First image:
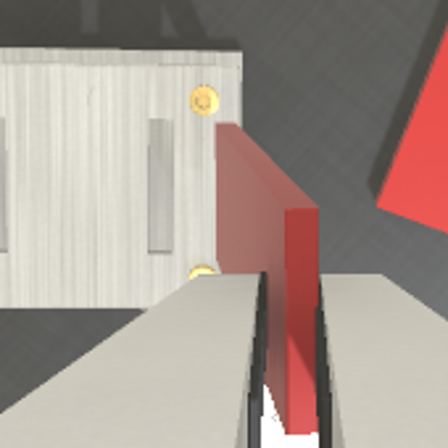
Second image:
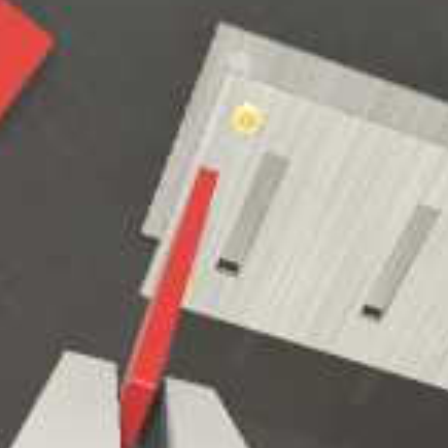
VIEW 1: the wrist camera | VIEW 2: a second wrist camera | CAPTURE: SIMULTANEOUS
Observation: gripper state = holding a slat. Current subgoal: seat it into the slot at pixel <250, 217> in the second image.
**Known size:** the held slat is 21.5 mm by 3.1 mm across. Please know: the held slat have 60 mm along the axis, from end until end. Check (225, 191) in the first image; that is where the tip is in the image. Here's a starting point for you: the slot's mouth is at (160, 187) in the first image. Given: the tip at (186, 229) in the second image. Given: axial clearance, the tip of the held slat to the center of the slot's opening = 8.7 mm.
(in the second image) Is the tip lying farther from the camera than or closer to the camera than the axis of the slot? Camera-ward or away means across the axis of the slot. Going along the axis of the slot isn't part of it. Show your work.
The second image: tip at (186, 229), slot at (250, 217)
The first image: tip at (225, 191), slot at (160, 187)
Let g be the gap along the axis, d the offset away from the second image's camera, and s the offset to the right in the second image
s ≈ -10.4 mm
In the second image it looks 0.1 mm out along the axis: 0.44 g + 0.9 d + 0.06 s = 0.1
In the first image it looks -3.3 mm out along the axis: 0.26 g - 0.63 d + 0.74 s = -3.3
Solving: g = 8.6 mm, d = -3.4 mm
Answer: Closer
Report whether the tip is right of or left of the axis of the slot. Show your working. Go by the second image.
Tip at (186, 229), slot at (250, 217)
Gap along the axis ≈ 8.7 mm
Pushed straight in, it lands at (185, 205)
Its miss has a component of 63.5 px left
Scale that way ≈ 6.09 px/mm
Offset = 63.5 / 6.09 = 10.4 mm
Answer: Left
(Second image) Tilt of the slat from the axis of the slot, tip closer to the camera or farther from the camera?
Farther
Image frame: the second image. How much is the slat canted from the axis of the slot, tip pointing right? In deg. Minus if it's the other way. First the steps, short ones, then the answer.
Tip at (186, 229)
50 mm back along its center line: (131, 405)
If it were straight, that would be at (195, 413)
The difference has a component of 62.9 px left
At about 8.12 px/mm, that's 62.9 / 8.12 = 7.7 mm
Its rear end leans asin(7.7 / 50) = 9° that way, so its tip points right
Answer: 9
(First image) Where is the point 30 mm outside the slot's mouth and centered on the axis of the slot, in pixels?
(136, 241)
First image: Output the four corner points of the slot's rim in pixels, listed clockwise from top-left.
(148, 118), (173, 119), (173, 254), (148, 253)
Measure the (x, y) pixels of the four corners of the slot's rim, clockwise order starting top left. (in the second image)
(265, 151), (289, 159), (236, 278), (214, 271)
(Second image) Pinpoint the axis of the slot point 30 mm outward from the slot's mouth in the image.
(264, 309)
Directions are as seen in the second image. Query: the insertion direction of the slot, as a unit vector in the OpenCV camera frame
[0.03, -0.61, 0.79]
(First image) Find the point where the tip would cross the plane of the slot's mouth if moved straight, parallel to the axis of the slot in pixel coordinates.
(227, 178)
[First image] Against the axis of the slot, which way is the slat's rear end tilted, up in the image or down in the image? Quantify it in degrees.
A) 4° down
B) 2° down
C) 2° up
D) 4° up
C
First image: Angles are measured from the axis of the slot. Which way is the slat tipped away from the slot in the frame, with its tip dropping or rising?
dropping
